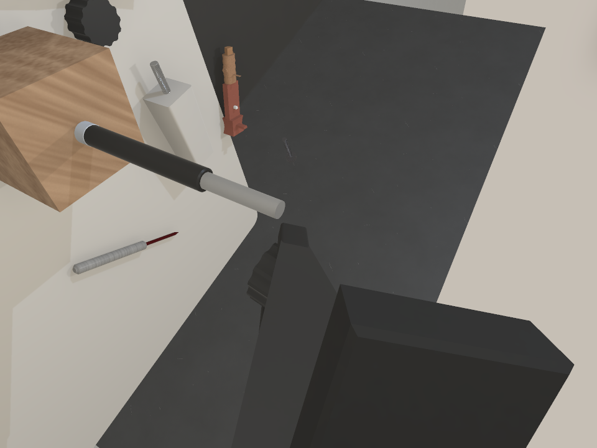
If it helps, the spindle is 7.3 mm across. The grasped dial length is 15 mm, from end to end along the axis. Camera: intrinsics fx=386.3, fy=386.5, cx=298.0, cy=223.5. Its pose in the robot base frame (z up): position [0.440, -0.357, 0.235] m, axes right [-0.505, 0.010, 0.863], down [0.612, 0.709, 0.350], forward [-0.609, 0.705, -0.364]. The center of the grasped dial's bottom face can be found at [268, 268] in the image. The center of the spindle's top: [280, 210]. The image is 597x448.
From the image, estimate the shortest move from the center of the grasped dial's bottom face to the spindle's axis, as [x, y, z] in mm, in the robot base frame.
[-13.0, -19.9, 0.0]

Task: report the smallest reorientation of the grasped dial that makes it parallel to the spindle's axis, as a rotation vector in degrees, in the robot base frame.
[5, -5, 0]

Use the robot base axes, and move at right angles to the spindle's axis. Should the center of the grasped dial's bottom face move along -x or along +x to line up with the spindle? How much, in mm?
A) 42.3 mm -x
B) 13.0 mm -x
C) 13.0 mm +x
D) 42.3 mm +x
B

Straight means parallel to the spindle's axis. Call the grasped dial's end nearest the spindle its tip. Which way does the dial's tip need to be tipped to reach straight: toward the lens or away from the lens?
Away from the lens, by 2°.

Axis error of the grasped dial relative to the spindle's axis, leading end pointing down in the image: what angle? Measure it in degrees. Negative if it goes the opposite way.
-7

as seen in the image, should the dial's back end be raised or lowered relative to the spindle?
it should be raised.

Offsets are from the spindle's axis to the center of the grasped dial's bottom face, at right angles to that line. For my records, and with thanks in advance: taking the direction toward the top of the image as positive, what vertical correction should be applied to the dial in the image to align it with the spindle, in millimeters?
+22.4 mm

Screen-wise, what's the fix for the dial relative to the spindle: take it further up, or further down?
Take it further up on the screen.

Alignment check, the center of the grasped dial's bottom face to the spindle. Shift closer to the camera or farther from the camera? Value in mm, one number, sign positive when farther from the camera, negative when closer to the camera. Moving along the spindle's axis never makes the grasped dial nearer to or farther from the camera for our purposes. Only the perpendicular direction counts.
-8.1

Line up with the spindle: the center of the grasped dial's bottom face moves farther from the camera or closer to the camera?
Closer

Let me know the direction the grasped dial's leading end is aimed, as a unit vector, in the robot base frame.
[-0.08, -0.09, -0.99]
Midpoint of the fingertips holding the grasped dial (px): [283, 269]
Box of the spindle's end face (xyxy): [274, 200, 285, 219]
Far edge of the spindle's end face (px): [283, 212]
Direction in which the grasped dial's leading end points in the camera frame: [-0.82, -0.46, 0.34]
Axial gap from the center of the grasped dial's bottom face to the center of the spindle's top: 1.7 mm
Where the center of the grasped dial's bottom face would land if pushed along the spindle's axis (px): [264, 267]
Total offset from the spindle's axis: 23.8 mm
